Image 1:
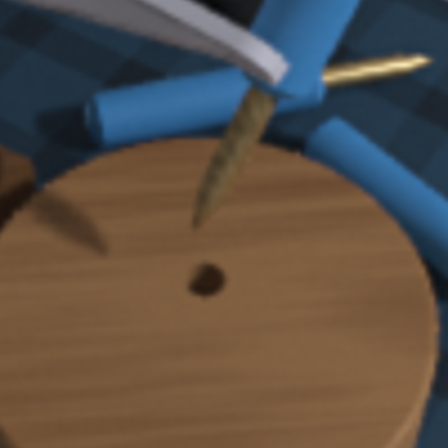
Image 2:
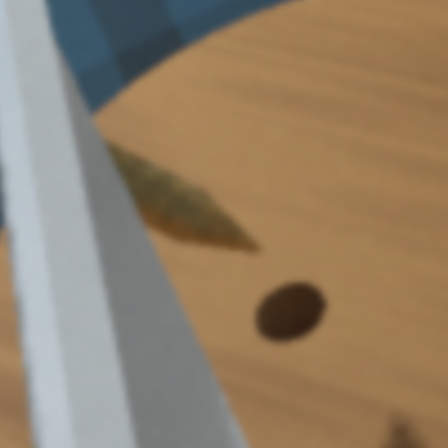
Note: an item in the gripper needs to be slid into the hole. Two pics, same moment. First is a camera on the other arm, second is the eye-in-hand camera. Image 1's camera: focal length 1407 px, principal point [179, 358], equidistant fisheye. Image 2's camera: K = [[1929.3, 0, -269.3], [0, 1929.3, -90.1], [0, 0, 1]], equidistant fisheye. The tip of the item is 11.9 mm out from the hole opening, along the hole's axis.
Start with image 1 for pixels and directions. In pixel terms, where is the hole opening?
[205, 279]
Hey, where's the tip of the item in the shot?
[193, 229]
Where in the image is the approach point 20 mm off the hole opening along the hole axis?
[205, 204]
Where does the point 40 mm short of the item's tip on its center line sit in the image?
[304, 15]
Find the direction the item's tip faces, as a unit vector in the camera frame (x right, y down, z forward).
[-0.41, 0.75, 0.51]
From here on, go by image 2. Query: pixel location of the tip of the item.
[258, 249]
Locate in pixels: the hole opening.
[290, 312]
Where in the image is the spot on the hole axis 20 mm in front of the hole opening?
[223, 172]
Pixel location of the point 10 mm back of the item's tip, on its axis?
[169, 204]
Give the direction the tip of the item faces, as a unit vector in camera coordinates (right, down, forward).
[0.87, 0.45, 0.20]
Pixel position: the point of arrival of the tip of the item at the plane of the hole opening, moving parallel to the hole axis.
[296, 330]
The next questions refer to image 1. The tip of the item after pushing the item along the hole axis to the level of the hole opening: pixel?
[193, 272]
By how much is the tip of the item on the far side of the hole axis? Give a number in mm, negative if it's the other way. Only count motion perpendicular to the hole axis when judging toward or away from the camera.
1.4
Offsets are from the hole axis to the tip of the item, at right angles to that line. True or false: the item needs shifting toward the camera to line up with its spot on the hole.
True
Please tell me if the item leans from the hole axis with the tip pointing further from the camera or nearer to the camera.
nearer
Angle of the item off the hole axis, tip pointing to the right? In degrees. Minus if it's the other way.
-24
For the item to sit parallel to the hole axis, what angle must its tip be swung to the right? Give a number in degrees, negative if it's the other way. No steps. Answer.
24
